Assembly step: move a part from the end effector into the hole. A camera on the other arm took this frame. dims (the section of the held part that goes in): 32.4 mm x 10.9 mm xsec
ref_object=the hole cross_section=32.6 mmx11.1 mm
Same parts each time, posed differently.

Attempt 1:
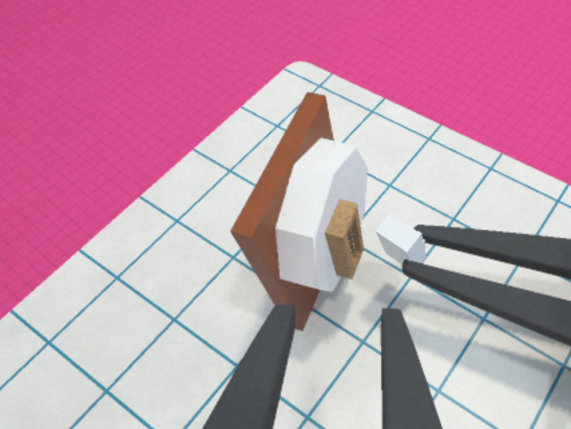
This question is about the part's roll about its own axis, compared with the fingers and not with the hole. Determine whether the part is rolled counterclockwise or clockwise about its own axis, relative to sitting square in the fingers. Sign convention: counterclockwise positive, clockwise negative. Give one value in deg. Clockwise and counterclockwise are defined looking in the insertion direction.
5
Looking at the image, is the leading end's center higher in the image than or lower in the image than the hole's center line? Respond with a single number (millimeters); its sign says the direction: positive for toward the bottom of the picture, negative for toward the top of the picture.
-8.4
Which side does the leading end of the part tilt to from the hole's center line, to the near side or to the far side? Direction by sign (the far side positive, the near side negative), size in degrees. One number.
10
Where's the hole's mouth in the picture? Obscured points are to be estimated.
(354, 243)

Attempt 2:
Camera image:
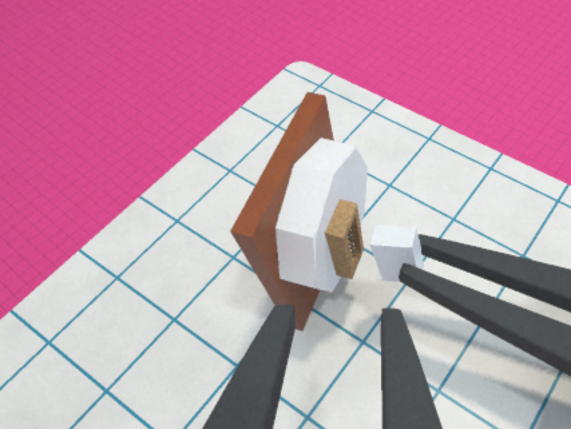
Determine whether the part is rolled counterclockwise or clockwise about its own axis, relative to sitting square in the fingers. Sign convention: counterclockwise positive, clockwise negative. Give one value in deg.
7
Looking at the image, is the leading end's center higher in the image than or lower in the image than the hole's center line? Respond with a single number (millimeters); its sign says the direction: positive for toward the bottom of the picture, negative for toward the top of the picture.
2.0
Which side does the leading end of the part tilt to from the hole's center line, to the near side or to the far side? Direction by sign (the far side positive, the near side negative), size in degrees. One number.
4
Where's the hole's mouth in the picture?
(354, 243)

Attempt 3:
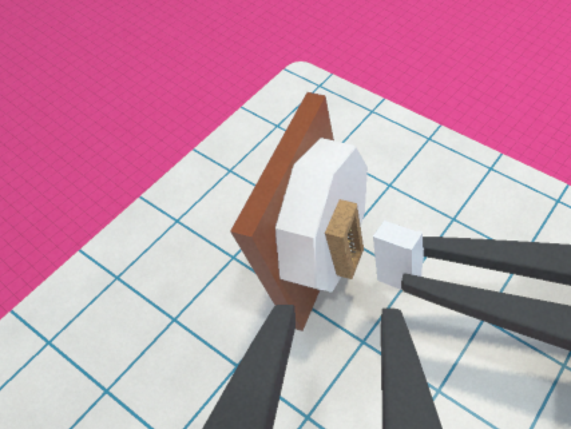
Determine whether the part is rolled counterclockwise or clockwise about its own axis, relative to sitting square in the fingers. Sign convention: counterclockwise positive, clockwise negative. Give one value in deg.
-11
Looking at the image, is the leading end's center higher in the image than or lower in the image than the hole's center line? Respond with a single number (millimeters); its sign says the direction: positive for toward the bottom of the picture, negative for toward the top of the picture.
0.7
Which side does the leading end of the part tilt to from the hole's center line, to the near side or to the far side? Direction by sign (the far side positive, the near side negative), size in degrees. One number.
9
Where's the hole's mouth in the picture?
(354, 243)

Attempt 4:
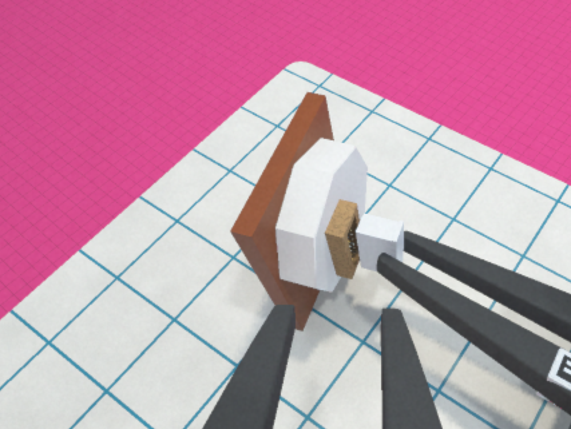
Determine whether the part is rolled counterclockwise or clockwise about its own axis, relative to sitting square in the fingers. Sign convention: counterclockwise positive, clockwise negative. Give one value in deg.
17
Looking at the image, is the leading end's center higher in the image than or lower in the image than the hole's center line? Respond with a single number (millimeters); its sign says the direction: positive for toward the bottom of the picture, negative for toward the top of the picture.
-1.9
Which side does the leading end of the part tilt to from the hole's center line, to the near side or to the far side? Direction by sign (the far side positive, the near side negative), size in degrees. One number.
0
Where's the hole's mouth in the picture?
(354, 243)

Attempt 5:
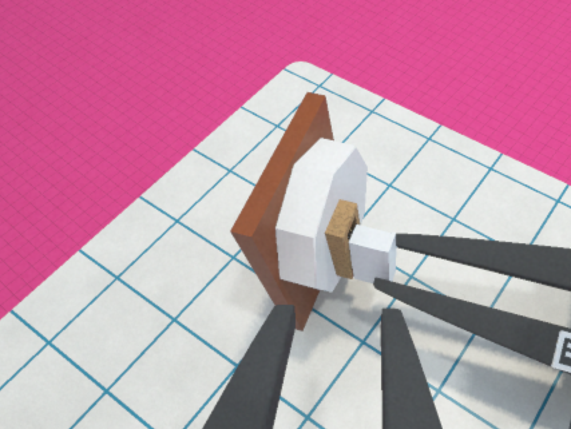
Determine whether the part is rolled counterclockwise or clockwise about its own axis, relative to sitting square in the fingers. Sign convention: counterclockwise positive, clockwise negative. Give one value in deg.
-27
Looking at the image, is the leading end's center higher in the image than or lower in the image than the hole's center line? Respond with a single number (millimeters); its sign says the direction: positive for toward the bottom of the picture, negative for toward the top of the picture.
4.2
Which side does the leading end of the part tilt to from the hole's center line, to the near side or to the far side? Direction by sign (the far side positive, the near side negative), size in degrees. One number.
0
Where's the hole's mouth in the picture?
(354, 243)
